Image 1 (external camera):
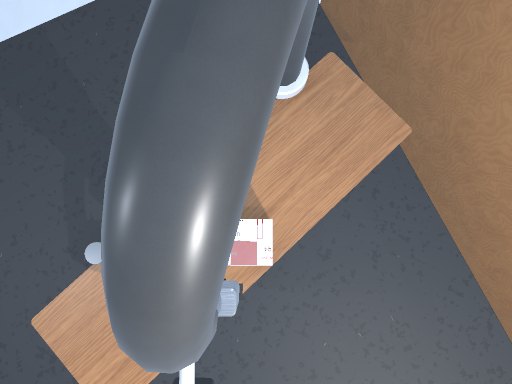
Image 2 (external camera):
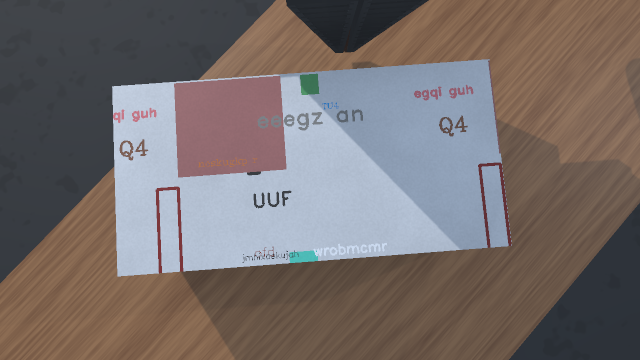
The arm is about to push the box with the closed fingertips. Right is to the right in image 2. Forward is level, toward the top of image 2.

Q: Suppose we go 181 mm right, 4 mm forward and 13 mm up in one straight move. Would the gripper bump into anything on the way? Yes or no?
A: No
